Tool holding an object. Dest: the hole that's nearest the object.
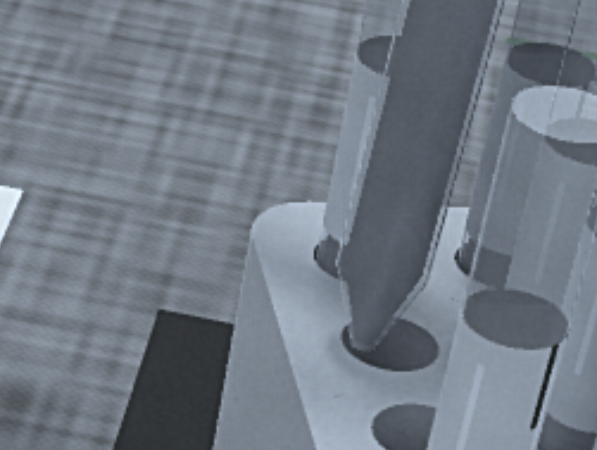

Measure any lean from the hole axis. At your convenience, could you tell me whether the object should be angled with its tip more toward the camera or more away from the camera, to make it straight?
Away
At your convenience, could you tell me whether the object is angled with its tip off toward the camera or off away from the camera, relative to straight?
Toward
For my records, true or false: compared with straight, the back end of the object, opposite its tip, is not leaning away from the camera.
False
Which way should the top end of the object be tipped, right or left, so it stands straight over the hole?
It should be tipped left.
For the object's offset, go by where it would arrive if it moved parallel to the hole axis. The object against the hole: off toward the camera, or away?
toward the camera
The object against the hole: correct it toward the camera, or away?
away
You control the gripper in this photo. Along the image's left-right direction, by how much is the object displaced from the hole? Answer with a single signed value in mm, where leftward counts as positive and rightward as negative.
+4 mm
